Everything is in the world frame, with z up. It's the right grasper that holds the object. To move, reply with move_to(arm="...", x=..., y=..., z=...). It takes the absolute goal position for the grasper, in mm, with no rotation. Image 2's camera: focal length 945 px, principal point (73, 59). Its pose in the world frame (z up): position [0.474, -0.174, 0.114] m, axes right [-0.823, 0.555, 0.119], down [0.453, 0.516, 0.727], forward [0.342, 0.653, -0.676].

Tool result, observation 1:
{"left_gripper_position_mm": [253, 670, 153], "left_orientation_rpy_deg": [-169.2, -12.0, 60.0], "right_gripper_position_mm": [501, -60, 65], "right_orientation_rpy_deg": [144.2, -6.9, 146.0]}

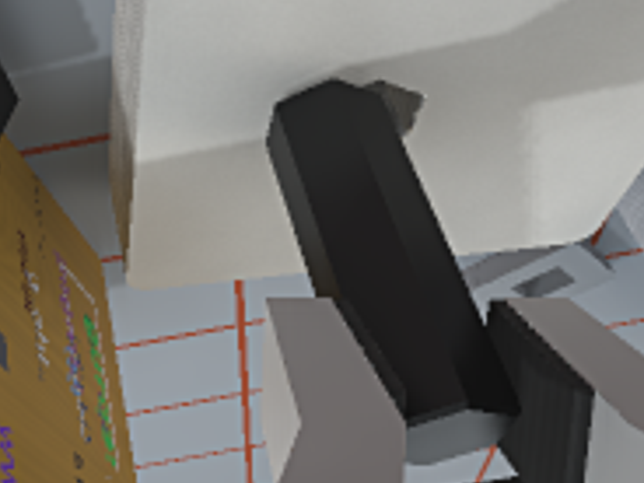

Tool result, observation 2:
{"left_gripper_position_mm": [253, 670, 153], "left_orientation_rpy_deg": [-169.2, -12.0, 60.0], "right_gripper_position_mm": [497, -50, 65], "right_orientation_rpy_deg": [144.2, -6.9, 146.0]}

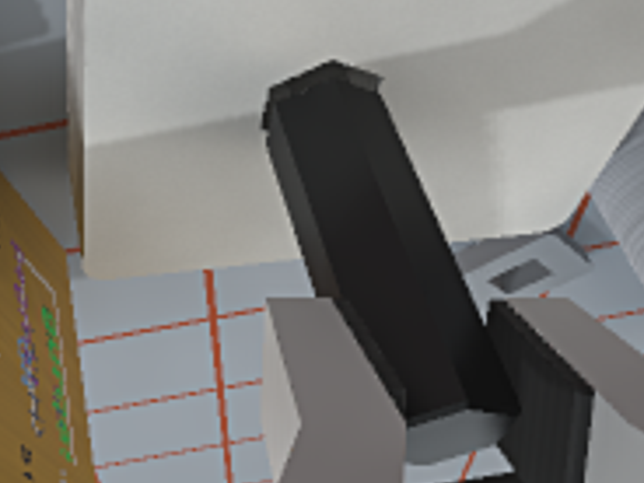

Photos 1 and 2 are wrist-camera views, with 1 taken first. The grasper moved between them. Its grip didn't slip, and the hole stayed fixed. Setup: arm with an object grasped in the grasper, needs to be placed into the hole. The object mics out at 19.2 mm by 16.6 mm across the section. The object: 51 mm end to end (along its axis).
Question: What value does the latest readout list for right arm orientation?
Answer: [144.2, -6.9, 146.0]
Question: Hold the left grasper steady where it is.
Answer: move_to(arm="left", x=253, y=670, z=153)
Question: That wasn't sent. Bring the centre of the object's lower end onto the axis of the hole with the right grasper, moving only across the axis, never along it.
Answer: move_to(arm="right", x=496, y=-51, z=65)
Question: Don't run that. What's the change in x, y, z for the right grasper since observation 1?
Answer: [-4, 10, 0]
